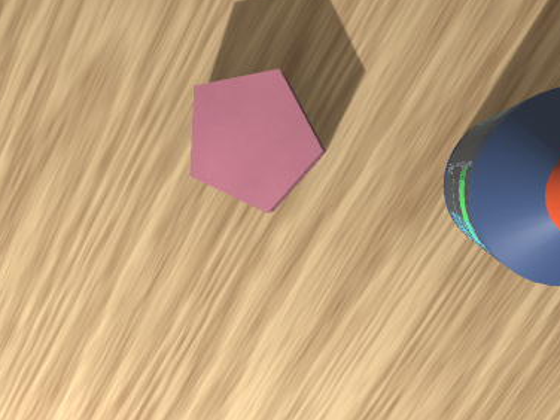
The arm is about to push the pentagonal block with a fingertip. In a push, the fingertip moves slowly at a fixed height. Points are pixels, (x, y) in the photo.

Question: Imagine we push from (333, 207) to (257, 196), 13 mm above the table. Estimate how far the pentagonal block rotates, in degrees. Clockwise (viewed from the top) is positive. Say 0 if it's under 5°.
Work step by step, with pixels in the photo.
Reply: In the photo, it goes mostly left.
The center of mass is at (254, 141).
The push's line passes below the center of mass.
Pushing left, below the center of mass, turns it clockwise.
Answer: 27
